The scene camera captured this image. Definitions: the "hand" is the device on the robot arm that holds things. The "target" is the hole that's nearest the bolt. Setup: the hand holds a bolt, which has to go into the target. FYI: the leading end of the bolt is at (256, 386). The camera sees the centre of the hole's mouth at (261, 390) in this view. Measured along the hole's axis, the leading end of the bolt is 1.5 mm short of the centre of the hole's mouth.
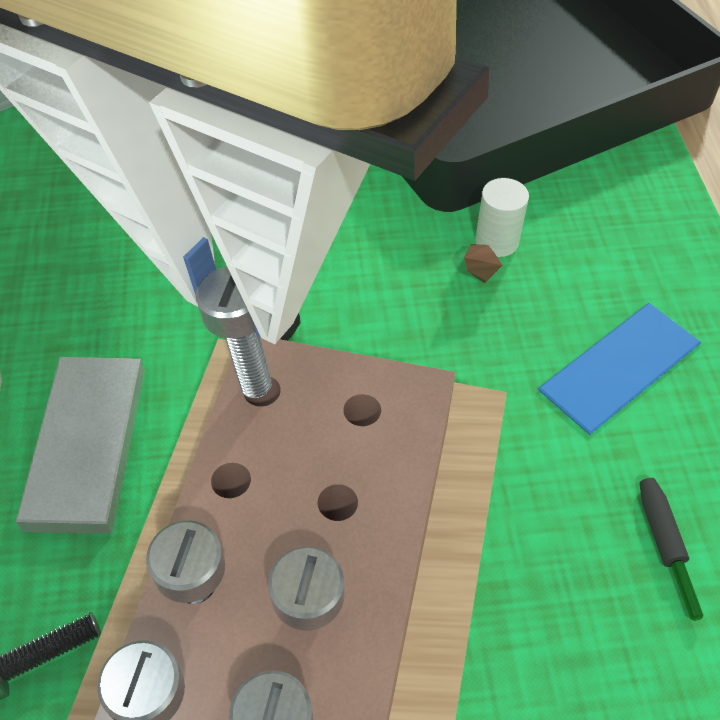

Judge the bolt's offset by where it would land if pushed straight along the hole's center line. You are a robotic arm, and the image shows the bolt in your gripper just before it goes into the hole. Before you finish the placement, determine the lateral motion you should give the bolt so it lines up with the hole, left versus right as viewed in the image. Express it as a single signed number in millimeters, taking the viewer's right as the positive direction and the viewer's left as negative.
+1.2 mm
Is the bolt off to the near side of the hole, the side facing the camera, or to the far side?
far
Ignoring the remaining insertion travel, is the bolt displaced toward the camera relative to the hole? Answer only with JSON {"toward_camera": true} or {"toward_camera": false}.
{"toward_camera": false}
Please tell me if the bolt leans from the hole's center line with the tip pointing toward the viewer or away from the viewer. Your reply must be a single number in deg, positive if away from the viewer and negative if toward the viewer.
-3
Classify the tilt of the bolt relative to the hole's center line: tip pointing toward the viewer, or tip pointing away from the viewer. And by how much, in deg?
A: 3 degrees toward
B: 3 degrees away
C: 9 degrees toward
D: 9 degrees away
A
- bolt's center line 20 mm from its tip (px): (242, 335)
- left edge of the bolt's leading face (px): (241, 389)
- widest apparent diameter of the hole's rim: 38 px
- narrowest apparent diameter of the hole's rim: 31 px
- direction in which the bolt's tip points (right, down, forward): [0.07, 0.60, 0.80]
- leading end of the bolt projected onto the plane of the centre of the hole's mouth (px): (256, 389)
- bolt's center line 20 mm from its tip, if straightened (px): (248, 338)
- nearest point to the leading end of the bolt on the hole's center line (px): (261, 387)
